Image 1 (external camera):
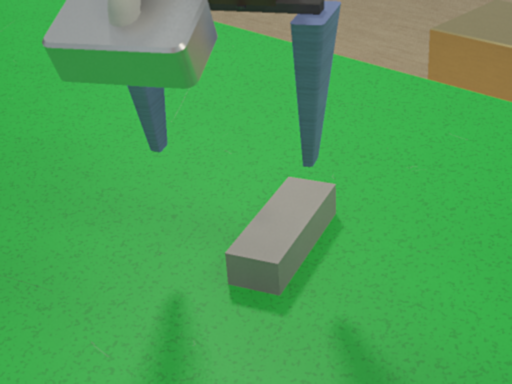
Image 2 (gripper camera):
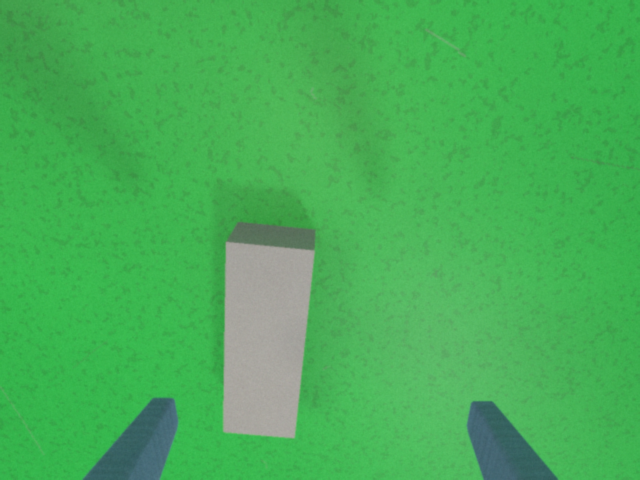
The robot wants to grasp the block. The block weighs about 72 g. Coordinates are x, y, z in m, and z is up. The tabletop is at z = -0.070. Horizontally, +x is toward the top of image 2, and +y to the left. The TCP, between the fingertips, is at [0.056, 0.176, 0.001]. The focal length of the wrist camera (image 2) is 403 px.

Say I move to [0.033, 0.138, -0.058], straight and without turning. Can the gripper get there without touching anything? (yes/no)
no

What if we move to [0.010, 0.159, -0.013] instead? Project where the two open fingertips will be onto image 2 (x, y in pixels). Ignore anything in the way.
[249, 472] and [484, 475]

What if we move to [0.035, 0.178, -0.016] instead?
[194, 419] and [439, 422]

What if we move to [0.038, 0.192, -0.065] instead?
[195, 332] and [384, 334]

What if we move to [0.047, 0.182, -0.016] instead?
[178, 395] and [431, 397]

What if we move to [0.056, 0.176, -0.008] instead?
[186, 389] and [459, 392]

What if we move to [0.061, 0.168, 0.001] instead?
[201, 400] and [497, 403]

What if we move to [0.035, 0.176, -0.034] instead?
[212, 384] and [433, 387]
